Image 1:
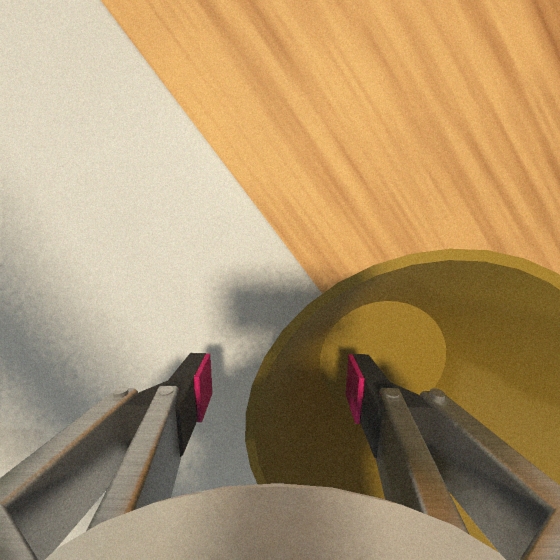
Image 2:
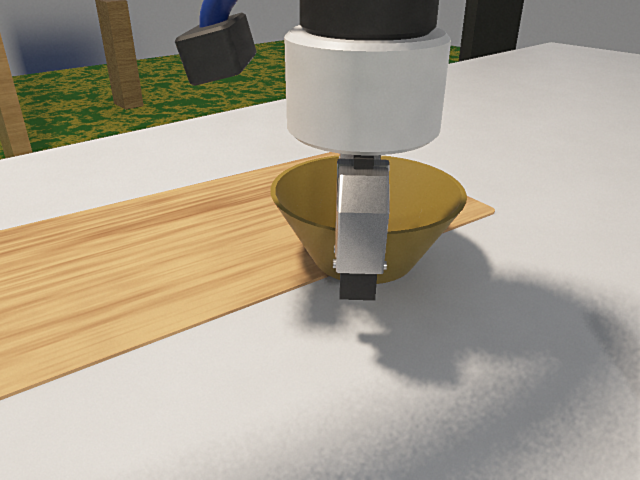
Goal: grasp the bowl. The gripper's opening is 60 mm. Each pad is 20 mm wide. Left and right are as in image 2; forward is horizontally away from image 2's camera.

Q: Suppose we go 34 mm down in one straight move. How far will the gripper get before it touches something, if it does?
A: About 24 mm
